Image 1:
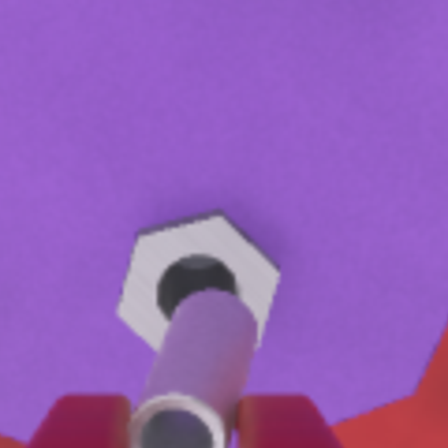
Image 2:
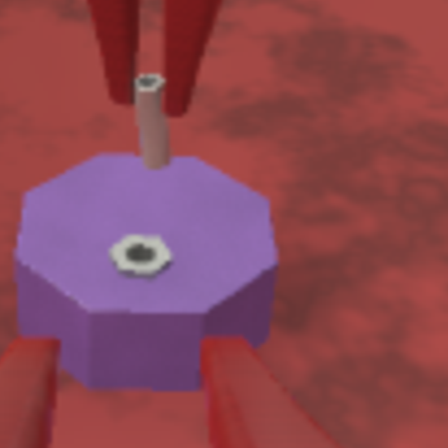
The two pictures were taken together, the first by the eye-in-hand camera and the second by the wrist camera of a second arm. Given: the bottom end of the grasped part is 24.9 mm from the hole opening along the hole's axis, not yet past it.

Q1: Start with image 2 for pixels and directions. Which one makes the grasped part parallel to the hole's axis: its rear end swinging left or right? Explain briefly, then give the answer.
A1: Tip at [157, 161]
20 mm back along its center line: [149, 88]
If it were straight, that would be at [160, 90]
The difference has a component of 10.6 px left
At about 4.27 px/mm, that's 10.6 / 4.27 = 2.5 mm
Its rear end leans asin(2.5 / 20) = 7° that way, so its tip points right
Answer: Right
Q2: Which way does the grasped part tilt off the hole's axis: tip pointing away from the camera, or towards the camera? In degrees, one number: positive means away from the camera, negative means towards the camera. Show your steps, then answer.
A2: Tip at [157, 161]
20 mm back along its center line: [149, 88]
If it were straight, that would be at [160, 90]
The difference has a component of 2.5 px away from the camera
At about 2.19 px/mm, that's 2.5 / 2.19 = 1.1 mm
Its rear end leans asin(1.1 / 20) = 3° that way, so its tip points towards the camera
Answer: -3
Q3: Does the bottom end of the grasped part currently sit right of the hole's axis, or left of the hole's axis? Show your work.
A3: Tip at [157, 161], hole at [140, 253]
Gap along the axis ≈ 24.9 mm
Pushed straight in, it lands at [153, 241]
Its miss has a component of 12.7 px right
Scale that way ≈ 3.92 px/mm
Offset = 12.7 / 3.92 = 3.2 mm
Answer: Right
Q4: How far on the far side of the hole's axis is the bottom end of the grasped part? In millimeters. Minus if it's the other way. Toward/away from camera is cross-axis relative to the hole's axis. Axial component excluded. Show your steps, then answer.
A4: Image 2: tip at [157, 161], hole at [140, 253]
Image 1: tip at [214, 331], hole at [198, 294]
Let g be the gap along the axis, d the offset away from image 2's camera, and s the offset to the right in image 2
s ≈ 3.2 mm
In image 2 it looks 22.5 mm out along the axis: 0.78 g + 0.63 d = 22.5
In image 1 it looks 3.1 mm out along the axis: 0.35 g - 0.88 d - 0.33 s = 3.1
Solving: g = 24.7 mm, d = 5.1 mm
Answer: 5.1
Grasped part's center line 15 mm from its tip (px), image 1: [189, 404]
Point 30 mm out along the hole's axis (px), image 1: [201, 424]
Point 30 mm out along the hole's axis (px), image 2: [143, 155]
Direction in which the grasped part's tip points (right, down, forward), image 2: [0.10, 0.84, 0.53]
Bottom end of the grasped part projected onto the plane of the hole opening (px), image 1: [210, 235]
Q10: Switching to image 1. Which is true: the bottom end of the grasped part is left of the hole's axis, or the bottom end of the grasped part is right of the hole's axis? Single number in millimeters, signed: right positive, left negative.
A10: 1.3
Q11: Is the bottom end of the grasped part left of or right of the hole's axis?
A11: Right
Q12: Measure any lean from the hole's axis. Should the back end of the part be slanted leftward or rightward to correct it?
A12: It should be slanted rightward.
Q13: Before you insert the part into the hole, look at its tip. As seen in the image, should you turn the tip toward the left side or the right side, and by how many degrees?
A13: The left side, 8 degrees
